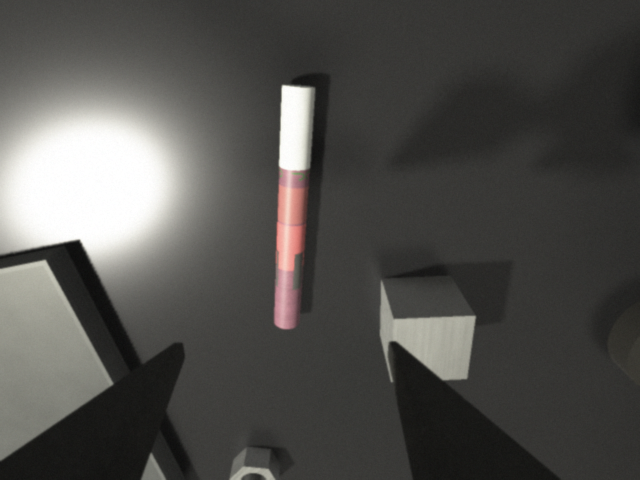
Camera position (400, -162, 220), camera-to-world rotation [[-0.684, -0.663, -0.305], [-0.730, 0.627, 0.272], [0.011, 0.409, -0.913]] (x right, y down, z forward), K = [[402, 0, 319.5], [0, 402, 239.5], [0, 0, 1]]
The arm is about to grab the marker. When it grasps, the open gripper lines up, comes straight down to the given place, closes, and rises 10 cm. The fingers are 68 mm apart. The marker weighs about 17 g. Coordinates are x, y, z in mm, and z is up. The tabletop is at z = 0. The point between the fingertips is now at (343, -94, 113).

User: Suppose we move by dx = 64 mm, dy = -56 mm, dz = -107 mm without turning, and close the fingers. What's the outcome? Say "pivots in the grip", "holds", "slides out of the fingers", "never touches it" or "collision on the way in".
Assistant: never touches it

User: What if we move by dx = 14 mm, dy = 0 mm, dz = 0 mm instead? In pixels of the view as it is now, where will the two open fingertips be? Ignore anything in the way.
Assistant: (149, 324) and (360, 323)

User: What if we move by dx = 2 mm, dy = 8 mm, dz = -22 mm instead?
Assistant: (184, 320) and (360, 319)

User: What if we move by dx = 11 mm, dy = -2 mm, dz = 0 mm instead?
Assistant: (161, 325) and (372, 324)

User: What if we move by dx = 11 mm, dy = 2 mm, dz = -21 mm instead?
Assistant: (174, 300) and (355, 299)
